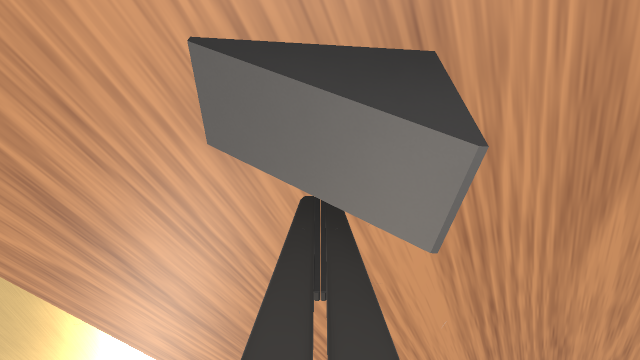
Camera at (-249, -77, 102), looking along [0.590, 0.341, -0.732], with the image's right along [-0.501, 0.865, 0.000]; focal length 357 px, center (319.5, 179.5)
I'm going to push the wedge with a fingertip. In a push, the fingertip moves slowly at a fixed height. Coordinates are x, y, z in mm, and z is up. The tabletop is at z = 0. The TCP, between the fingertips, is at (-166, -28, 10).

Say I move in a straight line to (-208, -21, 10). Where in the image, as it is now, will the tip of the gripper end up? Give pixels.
(407, 126)

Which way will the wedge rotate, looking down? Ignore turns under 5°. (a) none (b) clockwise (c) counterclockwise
c

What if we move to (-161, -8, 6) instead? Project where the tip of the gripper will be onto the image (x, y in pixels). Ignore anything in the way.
(358, 216)

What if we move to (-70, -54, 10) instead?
(180, 295)
